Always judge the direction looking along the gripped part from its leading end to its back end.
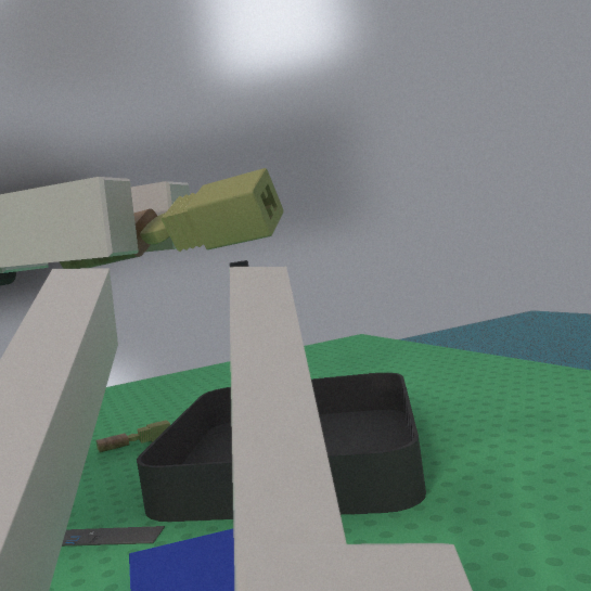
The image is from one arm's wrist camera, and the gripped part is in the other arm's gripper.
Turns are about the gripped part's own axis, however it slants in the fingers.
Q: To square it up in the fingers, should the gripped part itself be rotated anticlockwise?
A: No

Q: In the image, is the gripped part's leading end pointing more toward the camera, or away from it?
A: Toward

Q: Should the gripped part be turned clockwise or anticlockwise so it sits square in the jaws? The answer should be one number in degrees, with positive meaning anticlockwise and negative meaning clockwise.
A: -29
